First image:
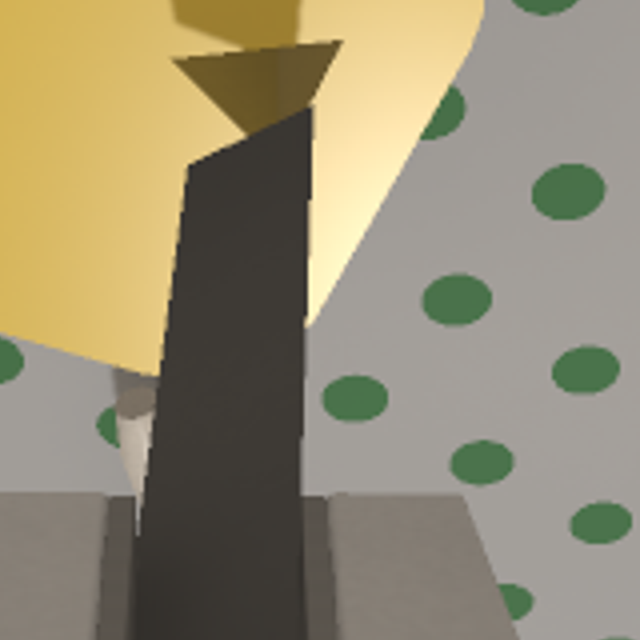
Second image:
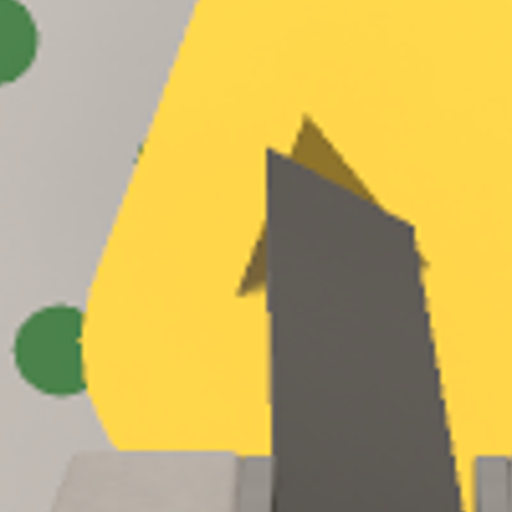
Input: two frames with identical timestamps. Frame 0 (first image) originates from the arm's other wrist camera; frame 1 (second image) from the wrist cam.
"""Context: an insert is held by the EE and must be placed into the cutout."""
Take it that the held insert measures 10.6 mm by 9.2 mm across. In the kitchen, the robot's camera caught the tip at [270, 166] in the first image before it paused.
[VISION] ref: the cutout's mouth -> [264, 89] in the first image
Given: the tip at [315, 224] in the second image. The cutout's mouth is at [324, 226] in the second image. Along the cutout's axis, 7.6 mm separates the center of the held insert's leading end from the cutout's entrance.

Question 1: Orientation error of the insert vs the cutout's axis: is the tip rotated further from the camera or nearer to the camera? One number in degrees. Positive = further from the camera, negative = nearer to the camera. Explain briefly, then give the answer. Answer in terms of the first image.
If it were straight, the insert would be seen about 39° from end-on
It's seen about 28° from end-on
Its rear end leans 39 - 28 = 11° nearer to the camera, so its tip points further from the camera
Final answer: 11
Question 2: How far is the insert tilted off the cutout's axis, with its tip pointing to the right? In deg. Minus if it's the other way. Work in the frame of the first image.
2
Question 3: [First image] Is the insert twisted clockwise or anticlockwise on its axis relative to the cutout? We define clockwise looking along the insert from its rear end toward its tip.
anticlockwise
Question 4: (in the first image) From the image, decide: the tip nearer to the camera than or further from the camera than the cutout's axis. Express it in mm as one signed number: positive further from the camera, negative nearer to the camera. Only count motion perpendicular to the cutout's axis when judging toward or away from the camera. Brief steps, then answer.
Tip at [270, 166], cutout at [264, 89]
Gap along the axis ≈ 7.6 mm
Pushed straight in, it lands at [270, 104]
Its miss has a component of 14.3 px further from the camera
Scale that way ≈ 10.56 px/mm
Offset = 14.3 / 10.56 = 1.4 mm
Final answer: 1.4
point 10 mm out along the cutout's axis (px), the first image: [263, 173]
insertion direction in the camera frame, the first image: [0.00, -0.71, 0.70]
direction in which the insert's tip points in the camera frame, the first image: [0.03, -0.57, 0.82]
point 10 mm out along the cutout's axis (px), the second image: [323, 252]
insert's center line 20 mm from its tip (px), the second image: [325, 348]
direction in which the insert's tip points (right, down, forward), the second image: [-0.08, -0.39, 0.92]
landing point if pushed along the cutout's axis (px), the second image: [316, 206]
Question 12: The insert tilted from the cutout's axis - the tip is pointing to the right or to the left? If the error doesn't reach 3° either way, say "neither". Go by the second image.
neither
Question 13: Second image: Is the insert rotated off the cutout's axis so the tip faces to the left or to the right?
left
